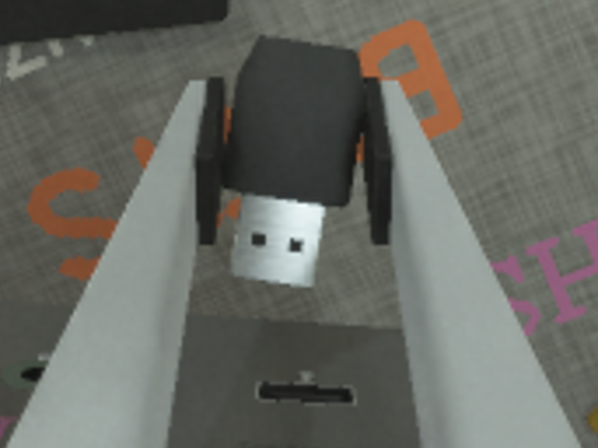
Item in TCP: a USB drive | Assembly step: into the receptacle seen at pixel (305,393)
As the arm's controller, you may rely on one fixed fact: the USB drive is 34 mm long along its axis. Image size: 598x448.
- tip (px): (270, 281)
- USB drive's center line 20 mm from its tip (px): (292, 141)
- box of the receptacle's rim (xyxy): [257, 382, 352, 405]
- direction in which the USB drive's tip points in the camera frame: [-0.16, 0.99, 0.01]
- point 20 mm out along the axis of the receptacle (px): (315, 254)
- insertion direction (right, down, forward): [-0.06, 0.97, 0.25]
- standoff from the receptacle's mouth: 12 mm
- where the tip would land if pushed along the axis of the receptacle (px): (266, 357)
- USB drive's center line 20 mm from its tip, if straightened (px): (278, 144)

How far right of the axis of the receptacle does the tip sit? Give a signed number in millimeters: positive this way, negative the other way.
-6

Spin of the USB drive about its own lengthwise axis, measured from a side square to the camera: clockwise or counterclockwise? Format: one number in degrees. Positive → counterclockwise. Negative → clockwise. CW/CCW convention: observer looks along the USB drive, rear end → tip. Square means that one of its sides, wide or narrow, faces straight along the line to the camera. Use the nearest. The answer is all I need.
1.9

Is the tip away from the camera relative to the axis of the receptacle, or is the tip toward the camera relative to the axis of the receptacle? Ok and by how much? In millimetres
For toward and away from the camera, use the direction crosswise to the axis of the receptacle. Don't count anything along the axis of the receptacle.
11 mm away

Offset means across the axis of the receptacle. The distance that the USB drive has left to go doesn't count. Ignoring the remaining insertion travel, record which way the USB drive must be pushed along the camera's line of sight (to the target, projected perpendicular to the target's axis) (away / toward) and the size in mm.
Toward, 11 mm

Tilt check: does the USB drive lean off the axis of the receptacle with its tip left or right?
left

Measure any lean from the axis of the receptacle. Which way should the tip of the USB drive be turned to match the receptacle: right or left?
Right

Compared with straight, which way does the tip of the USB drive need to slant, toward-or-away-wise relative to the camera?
Away from the camera

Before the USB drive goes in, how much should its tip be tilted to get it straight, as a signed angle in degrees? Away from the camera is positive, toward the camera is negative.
+13.8°
